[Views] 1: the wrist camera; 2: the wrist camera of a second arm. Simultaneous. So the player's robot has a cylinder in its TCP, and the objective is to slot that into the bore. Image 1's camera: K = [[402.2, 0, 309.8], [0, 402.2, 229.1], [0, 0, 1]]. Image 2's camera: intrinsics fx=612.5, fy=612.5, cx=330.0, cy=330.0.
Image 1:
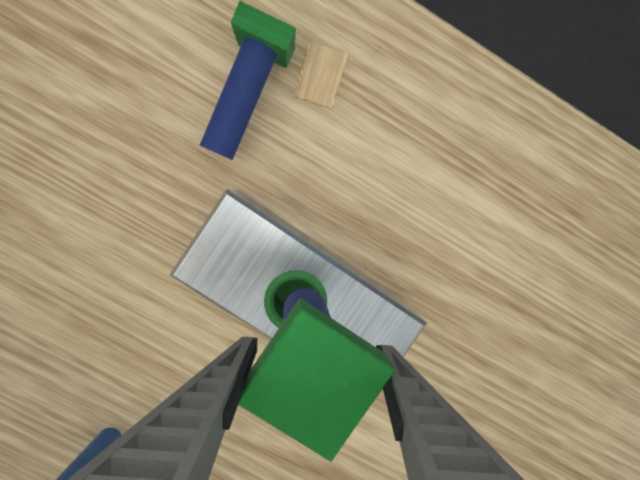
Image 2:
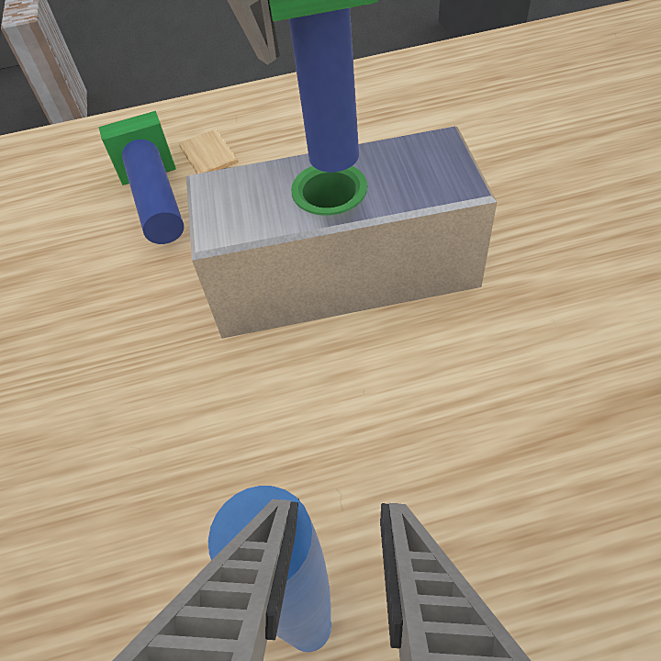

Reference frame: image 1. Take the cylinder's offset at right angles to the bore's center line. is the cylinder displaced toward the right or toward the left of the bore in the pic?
toward the right
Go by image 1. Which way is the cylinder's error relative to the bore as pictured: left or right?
Right
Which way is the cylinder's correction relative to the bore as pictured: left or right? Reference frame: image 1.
Left
